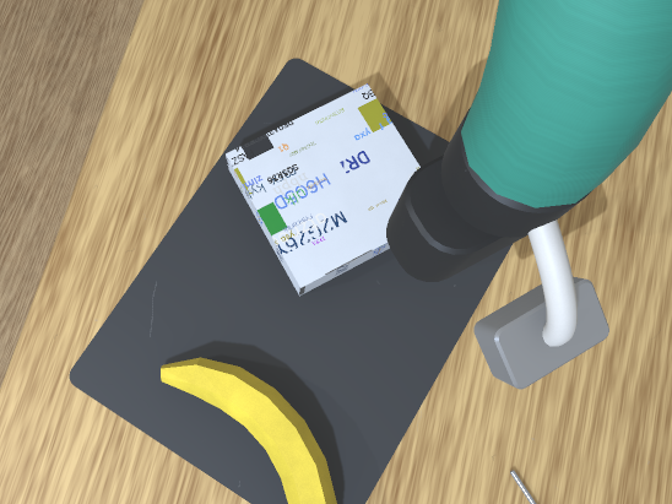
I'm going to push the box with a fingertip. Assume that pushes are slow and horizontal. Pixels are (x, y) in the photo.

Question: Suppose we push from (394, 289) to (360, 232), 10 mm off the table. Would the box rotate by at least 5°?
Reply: No.
